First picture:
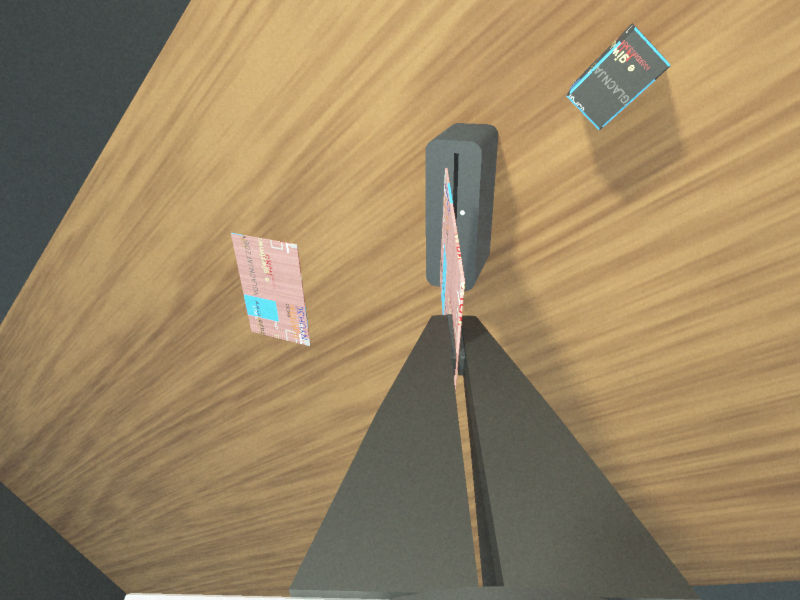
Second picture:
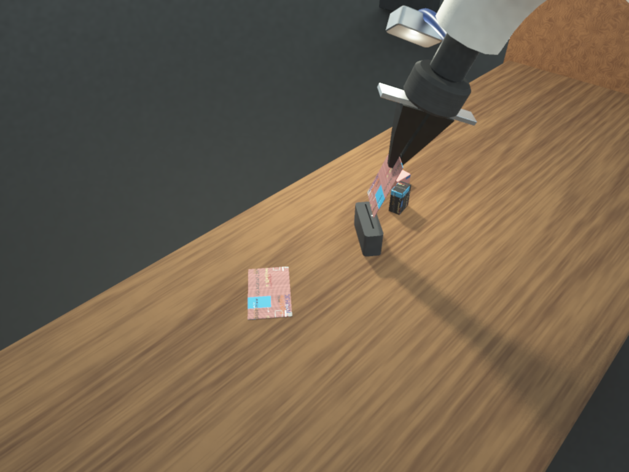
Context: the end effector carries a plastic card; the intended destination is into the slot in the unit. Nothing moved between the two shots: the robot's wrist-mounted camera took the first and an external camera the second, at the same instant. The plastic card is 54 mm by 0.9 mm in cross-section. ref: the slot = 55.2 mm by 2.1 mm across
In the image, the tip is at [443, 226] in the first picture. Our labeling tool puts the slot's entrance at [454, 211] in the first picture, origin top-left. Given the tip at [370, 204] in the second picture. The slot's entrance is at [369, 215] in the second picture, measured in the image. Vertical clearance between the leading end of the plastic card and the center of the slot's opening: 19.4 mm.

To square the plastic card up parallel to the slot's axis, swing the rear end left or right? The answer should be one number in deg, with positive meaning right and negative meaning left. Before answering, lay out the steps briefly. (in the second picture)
Tip at [370, 204]
50 mm back along its center line: [386, 176]
If it were straight, that would be at [373, 174]
The difference has a component of 13.2 px right
At about 0.77 px/mm, that's 13.2 / 0.77 = 17.1 mm
Its rear end leans asin(17.1 / 50) = 20° that way, so its tip points left
So: -20
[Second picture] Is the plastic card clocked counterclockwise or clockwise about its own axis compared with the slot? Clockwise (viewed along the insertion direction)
Clockwise
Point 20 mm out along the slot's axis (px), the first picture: [442, 227]
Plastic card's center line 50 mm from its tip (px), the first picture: [449, 289]
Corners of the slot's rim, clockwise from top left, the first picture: [454, 153], [458, 154], [455, 263], [451, 262]
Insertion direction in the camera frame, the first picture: [0.36, -0.50, 0.79]
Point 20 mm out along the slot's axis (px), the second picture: [370, 204]
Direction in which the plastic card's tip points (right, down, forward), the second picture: [-0.33, 0.68, 0.65]
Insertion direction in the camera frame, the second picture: [0.01, 0.75, 0.66]
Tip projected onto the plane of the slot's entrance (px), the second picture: [369, 215]
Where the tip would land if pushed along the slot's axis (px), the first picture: [455, 211]
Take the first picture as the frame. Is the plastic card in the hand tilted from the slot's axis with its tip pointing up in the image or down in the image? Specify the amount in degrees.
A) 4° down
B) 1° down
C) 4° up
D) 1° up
C
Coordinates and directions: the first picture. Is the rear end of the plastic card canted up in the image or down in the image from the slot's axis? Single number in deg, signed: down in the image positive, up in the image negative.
4
